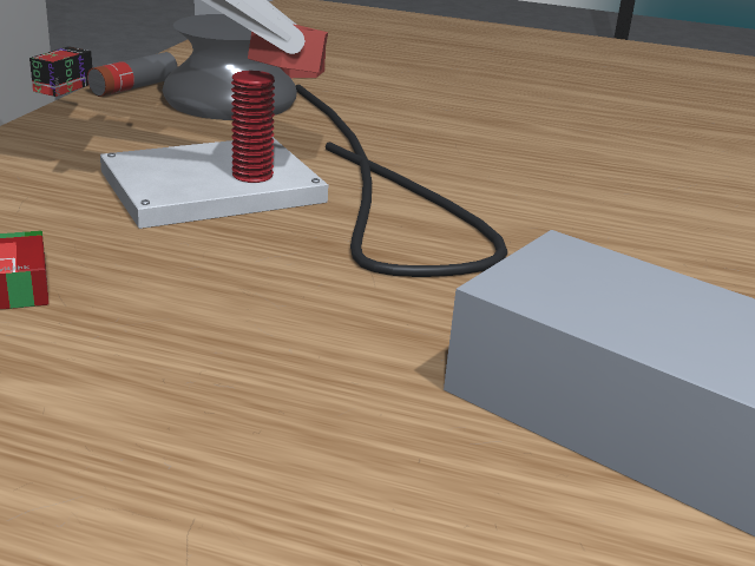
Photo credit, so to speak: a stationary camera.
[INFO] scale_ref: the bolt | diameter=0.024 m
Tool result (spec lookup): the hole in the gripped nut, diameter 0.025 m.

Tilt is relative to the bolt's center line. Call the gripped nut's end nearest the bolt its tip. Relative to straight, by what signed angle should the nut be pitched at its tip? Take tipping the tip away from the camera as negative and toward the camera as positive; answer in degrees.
-9°
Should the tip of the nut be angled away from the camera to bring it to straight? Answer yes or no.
yes
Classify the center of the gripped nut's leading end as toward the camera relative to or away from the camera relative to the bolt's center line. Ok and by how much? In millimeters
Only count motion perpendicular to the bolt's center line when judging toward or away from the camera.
Can't tell exactly from this view: somewhere between 7.0 mm toward and 3.0 mm away. A closer look or another angle would help.
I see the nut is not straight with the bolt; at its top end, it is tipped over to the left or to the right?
It is tipped to the right.
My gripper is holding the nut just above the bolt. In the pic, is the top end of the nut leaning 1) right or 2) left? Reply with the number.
1
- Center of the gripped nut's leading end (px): x=285, y=64
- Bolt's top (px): x=253, y=75
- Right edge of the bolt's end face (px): x=273, y=76
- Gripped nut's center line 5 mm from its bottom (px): x=286, y=55
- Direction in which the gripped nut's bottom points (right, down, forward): [-0.19, 0.93, 0.30]
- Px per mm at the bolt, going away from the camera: 0.5
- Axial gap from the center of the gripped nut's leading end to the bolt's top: 7.0 mm
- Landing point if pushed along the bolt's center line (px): x=285, y=77
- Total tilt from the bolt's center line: 12°
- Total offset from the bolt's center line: 17.3 mm
